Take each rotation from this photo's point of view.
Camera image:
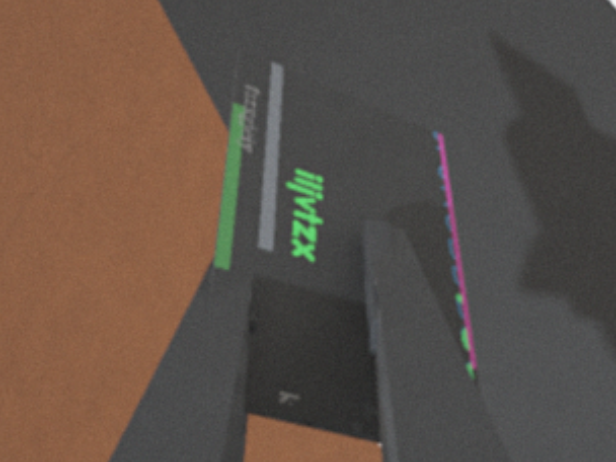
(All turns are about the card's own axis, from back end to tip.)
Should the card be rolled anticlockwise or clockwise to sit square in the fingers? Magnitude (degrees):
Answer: 27.8° anticlockwise

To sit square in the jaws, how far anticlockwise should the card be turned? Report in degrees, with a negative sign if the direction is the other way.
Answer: 27.8
